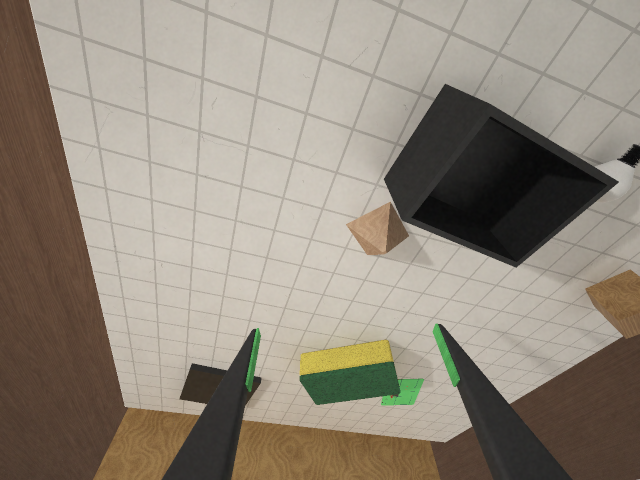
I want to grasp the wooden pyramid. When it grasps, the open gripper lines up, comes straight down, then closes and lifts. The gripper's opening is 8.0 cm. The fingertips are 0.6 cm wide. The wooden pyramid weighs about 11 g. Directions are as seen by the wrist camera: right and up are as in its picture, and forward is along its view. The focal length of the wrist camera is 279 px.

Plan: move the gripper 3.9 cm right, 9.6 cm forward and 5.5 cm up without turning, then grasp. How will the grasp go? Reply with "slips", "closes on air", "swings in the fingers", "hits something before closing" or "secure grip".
slips
